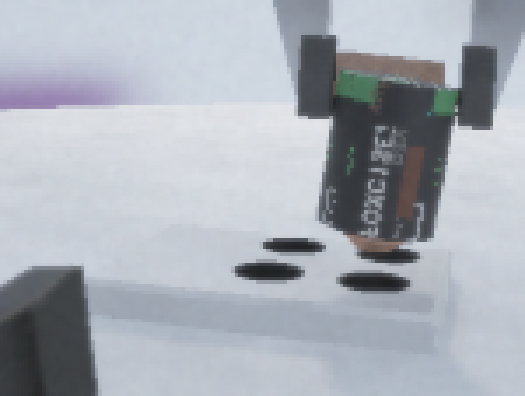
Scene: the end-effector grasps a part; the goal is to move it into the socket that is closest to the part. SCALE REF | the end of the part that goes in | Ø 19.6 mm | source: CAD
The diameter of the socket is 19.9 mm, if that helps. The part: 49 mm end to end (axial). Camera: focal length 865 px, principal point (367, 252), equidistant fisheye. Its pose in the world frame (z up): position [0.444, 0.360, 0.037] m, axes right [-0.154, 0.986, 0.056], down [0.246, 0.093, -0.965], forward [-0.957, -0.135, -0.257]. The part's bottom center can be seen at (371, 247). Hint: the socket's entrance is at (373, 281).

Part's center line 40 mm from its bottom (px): (394, 110)
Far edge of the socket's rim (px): (374, 272)
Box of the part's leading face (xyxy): [353, 242, 388, 253]
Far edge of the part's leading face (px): (371, 243)
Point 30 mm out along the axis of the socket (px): (379, 180)
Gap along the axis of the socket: 11 mm
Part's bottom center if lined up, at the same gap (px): (375, 245)
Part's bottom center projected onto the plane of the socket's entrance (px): (369, 284)

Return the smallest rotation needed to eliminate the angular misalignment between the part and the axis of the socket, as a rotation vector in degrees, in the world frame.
[6, 1, 0]

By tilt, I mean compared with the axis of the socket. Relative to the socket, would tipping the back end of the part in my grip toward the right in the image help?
No

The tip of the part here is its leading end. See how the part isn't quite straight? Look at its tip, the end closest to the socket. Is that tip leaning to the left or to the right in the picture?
Left

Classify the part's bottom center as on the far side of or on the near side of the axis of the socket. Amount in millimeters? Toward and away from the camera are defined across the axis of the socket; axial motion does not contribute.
Can't tell exactly from this view: probably between 12 mm to the near side and 3 mm to the far side. I'd look again from closer, or from another side.

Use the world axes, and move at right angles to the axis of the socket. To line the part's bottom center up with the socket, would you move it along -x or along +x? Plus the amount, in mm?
Can't tell exactly from this view: probably between 9 mm -x and 5 mm +x. A closer look or another angle would help.

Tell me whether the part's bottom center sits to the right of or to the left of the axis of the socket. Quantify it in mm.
Left, 1 mm

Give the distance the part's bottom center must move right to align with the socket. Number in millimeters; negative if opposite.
+1

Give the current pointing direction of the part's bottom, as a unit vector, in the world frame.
[0.01, -0.11, -0.99]
